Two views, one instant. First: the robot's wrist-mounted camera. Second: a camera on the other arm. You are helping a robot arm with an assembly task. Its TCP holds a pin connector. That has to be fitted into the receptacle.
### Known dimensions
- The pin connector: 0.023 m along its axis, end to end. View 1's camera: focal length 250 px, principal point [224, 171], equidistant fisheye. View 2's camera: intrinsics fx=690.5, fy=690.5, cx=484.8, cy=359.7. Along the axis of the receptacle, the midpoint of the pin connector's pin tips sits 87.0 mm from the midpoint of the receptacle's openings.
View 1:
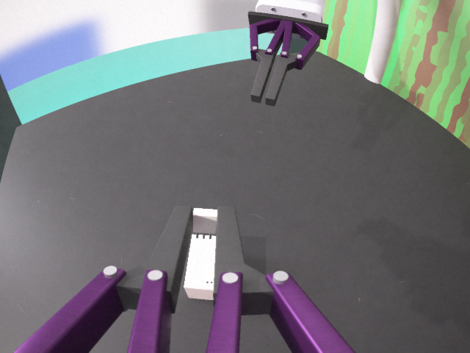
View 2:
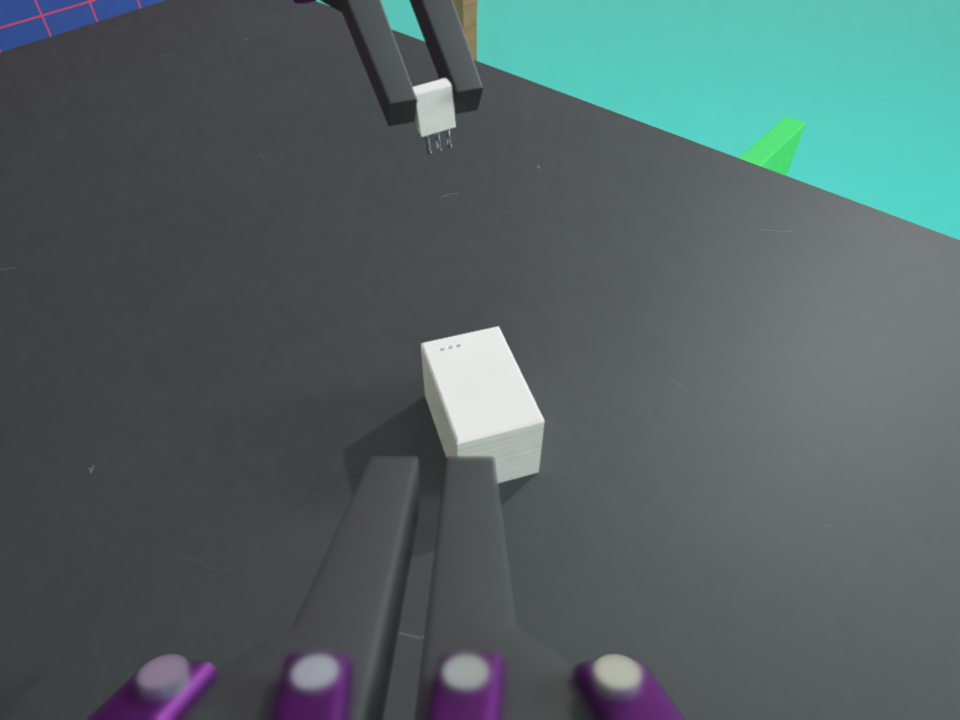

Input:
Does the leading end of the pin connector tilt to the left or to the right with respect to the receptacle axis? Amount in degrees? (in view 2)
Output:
Right, 4 degrees
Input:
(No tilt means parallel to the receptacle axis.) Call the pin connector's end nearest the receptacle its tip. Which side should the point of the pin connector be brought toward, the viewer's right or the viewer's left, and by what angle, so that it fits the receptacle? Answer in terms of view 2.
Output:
The viewer's left, 4°
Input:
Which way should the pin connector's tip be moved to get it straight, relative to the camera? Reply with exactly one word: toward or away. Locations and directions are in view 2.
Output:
toward
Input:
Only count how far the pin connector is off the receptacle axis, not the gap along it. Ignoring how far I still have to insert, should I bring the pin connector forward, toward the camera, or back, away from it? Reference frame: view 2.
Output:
I should bring it forward.
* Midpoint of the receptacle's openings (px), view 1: [211, 282]
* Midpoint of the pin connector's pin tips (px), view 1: [203, 238]
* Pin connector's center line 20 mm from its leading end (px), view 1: [205, 215]
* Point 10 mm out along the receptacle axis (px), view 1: [211, 278]
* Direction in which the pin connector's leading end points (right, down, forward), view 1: [-0.10, 0.75, 0.66]
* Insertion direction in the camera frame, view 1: [0.00, 0.71, 0.71]
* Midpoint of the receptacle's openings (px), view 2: [450, 347]
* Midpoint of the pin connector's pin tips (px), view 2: [439, 149]
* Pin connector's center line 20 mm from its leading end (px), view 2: [431, 93]
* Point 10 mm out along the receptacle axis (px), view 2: [449, 329]
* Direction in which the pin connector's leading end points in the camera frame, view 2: [0.06, 0.61, 0.79]
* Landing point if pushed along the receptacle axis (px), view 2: [447, 338]
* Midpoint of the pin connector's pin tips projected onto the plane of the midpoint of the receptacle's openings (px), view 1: [210, 287]
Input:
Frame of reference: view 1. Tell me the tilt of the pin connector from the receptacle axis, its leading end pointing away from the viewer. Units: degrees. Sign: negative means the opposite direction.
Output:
-3
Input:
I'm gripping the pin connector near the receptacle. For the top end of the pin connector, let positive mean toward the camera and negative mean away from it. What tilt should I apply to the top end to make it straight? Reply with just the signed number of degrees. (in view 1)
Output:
3
